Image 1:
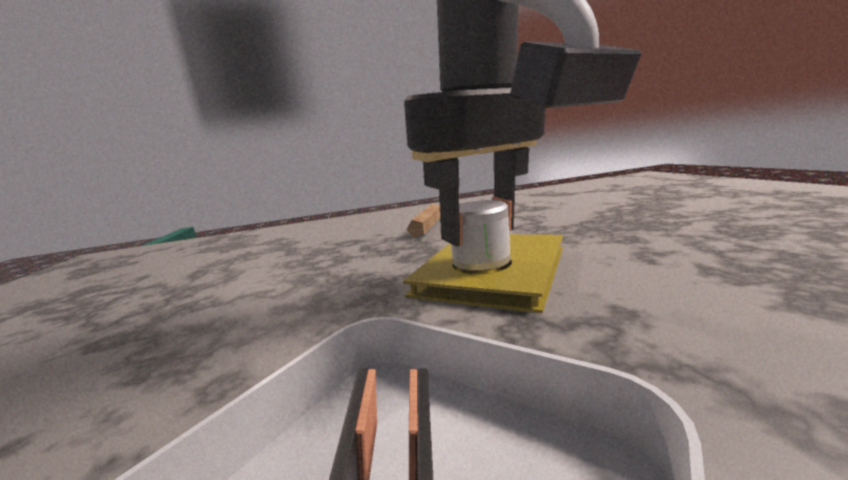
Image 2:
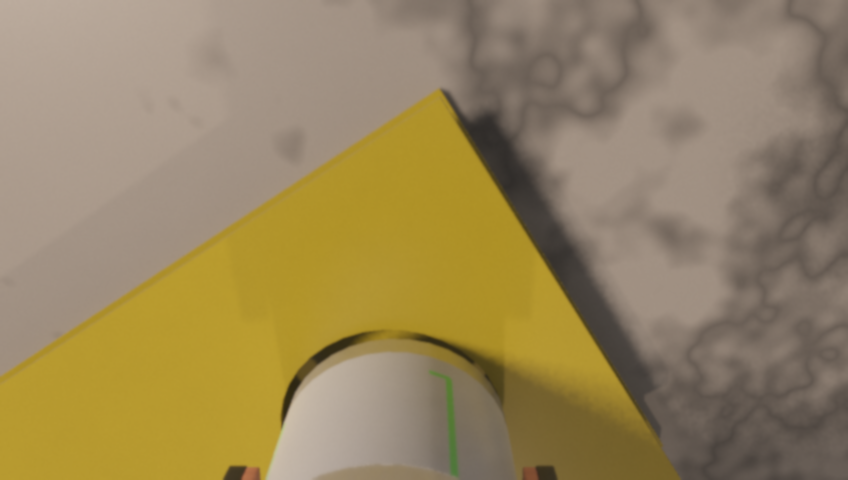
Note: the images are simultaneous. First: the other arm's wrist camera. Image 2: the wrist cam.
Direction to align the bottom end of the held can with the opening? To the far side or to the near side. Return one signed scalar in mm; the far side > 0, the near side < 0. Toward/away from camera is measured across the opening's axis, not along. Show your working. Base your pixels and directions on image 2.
Image 2: leading end at [397, 427], opening at [392, 427]
Image 1: leading end at [481, 261], opening at [481, 262]
Let g be the gap along the axis, d the offset away from image 2's camera, and s the offset to the right in image 2
s ≈ 1.1 mm
In image 2 it looks 0.0 mm out along the axis: 0.62 g + 0.78 d - 0.01 s = 0.0
In image 1 it looks 1.0 mm out along the axis: 0.94 g + 0.29 d - 0.19 s = 1.0
Solving: g = 1.7 mm, d = -1.3 mm
Answer: +1.3
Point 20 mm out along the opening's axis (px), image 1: [479, 239]
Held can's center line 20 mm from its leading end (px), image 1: [479, 237]
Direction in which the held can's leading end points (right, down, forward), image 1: [0.13, 0.95, 0.28]
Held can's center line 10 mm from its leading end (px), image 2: [395, 461]
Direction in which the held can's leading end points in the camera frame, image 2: [-0.01, -0.36, 0.93]
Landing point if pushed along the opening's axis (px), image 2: [397, 422]
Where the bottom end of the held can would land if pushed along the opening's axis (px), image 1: [481, 263]
